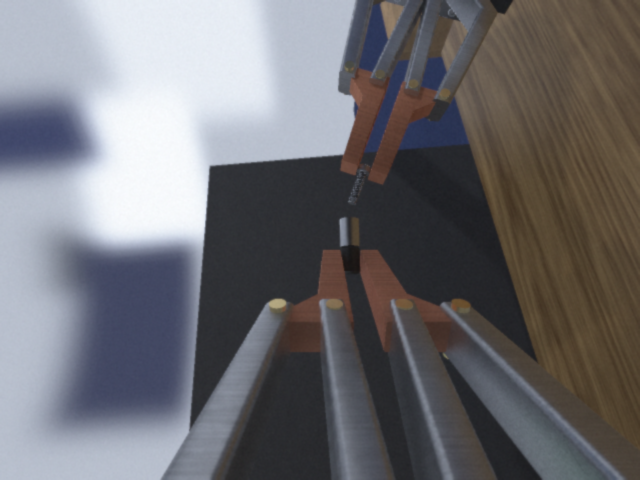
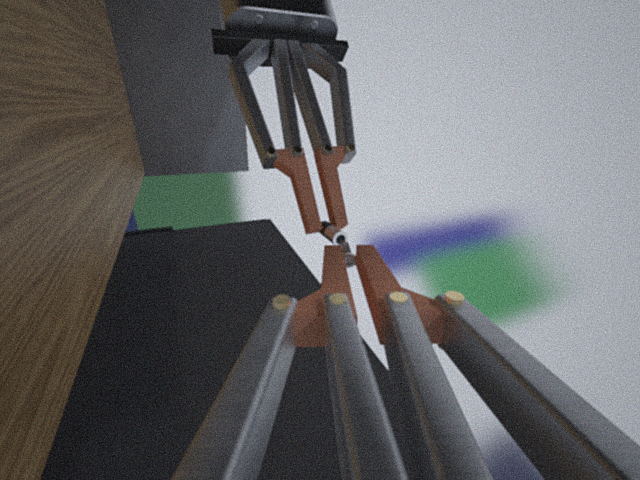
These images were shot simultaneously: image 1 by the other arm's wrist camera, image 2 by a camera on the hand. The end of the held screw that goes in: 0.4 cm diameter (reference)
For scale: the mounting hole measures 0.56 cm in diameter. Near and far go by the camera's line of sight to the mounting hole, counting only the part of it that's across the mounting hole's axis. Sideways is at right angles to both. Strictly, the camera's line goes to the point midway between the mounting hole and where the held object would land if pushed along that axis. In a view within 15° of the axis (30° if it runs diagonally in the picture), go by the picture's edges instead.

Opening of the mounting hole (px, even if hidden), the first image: x=349, y=219
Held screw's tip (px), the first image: x=351, y=203
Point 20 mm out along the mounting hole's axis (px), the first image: x=348, y=178
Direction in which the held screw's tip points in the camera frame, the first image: [-0.35, 0.91, -0.21]
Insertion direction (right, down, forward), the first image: [0.00, 0.98, -0.20]
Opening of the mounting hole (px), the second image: x=340, y=239
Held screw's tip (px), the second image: x=345, y=244
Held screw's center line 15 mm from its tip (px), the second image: x=348, y=257
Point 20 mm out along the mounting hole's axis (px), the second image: x=359, y=253
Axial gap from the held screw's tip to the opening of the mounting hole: 0.0078 m
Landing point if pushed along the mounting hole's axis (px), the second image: x=338, y=239
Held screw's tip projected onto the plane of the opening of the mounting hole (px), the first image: x=352, y=219
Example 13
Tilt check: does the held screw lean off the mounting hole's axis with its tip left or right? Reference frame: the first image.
Left
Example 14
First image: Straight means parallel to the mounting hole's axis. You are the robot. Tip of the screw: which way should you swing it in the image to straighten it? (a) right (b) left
a
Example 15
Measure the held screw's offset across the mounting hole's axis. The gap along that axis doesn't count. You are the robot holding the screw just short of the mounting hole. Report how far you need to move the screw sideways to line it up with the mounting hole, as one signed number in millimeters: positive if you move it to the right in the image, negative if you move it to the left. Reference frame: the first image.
-1.3 mm
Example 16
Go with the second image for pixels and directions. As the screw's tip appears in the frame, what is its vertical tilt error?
Tip tilted up
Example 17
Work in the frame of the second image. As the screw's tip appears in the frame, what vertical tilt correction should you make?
Tip tilted down
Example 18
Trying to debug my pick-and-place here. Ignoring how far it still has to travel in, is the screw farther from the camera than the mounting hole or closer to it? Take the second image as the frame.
Closer
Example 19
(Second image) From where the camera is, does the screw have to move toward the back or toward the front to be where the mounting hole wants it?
back
